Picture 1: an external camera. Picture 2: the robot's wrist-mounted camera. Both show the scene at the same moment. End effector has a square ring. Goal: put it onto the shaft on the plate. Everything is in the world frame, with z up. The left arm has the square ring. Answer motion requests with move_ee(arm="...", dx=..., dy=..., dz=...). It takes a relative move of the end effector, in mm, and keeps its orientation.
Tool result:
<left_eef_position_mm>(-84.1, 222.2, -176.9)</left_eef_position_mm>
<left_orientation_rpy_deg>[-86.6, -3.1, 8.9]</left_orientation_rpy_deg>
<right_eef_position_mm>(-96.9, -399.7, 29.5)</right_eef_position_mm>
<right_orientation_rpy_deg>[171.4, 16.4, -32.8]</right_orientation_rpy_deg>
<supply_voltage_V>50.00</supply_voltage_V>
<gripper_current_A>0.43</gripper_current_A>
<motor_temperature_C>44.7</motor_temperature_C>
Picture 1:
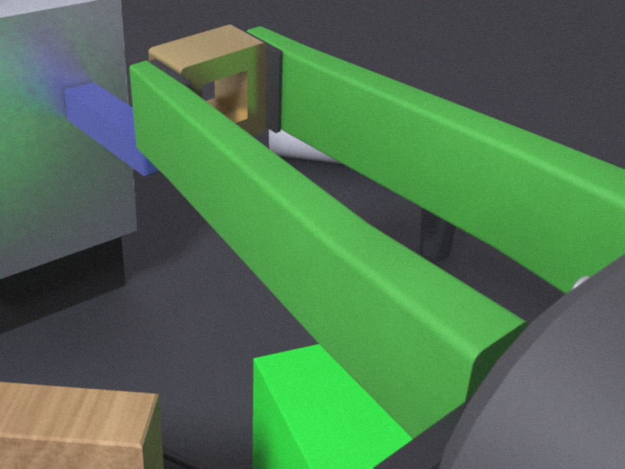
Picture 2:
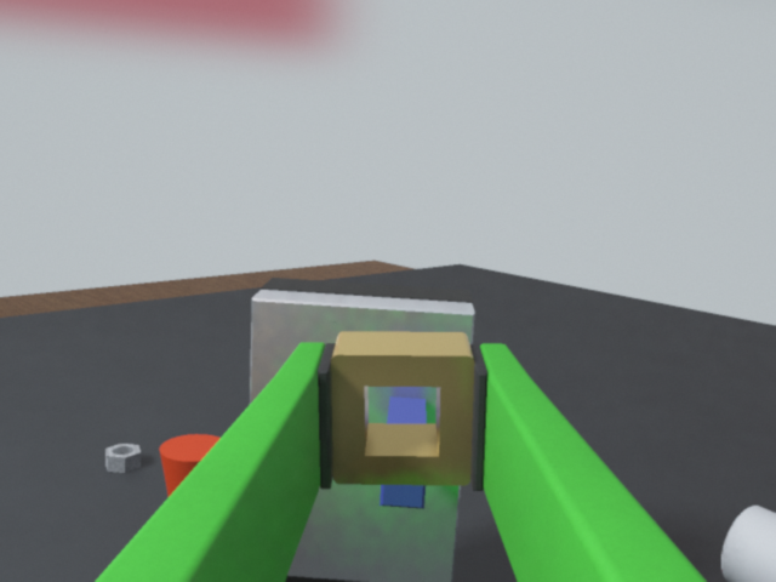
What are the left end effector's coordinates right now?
(-84.1, 222.2, -176.9)
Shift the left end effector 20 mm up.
move_ee(arm="left", dx=0.0, dy=0.0, dz=20.0)
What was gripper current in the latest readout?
0.43 A
